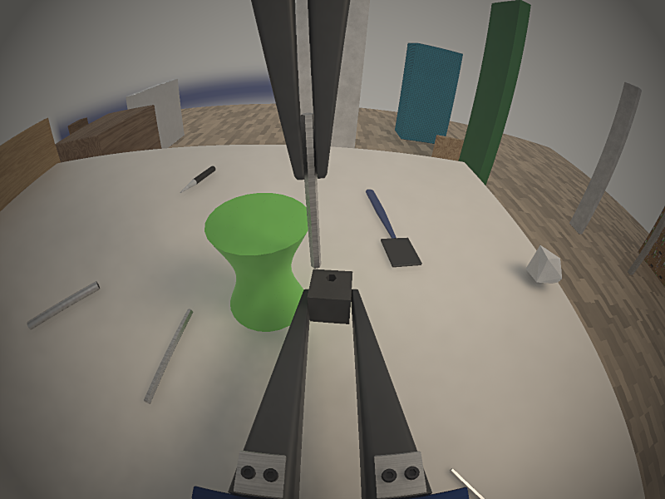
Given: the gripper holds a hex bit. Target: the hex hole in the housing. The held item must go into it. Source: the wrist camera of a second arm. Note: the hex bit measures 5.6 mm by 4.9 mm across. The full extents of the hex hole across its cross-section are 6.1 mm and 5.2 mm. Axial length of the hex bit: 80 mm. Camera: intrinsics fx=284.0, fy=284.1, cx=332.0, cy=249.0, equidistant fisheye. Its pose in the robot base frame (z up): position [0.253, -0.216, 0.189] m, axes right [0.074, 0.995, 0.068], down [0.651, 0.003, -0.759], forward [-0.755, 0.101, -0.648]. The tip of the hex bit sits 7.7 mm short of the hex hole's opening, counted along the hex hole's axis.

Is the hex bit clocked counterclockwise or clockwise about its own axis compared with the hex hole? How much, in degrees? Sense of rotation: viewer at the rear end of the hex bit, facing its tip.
Can't tell exactly from this view: probably between 15° counterclockwise and 47° counterclockwise. I'd look again from closer, or from another side.
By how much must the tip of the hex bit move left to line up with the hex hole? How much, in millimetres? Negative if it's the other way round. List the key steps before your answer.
Tip at [316, 265], hex hole at [331, 277]
Gap along the axis ≈ 7.7 mm
Pushed straight in, it lands at [316, 275]
Its miss has a component of 14.2 px left
Scale that way ≈ 1.8 px/mm
Offset = 14.2 / 1.8 = 7.9 mm
Answer: -7.9
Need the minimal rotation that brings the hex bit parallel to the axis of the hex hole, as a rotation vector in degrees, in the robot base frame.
[0, 0, 0]
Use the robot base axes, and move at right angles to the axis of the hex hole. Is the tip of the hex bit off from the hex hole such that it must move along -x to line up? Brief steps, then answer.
Move right ≈ 7.9 mm, along [0.02, 1.00, 0.08]
Move farther from the camera ≈ -2.2 mm, along [-1.00, 0.02, 0.00]
x: 7.9 × 0.02 + -2.2 × -1.0 = 2.4 mm
Answer: No
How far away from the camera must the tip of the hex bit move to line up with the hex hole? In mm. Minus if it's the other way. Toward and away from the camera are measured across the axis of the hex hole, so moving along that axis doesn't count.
-2.2
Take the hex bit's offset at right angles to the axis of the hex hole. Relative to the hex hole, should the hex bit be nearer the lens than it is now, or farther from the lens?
Nearer
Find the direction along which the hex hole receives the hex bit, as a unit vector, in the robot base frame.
[0.00, 0.08, -1.00]
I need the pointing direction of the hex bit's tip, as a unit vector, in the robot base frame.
[0.00, 0.08, -1.00]
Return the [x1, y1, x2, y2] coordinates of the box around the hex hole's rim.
[326, 274, 336, 281]
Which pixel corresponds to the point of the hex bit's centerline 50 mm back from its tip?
[310, 181]
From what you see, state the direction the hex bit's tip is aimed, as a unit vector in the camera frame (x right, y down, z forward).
[0.01, 0.76, 0.65]
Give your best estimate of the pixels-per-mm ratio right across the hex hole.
1.8
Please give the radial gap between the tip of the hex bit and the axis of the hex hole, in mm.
8.2 mm
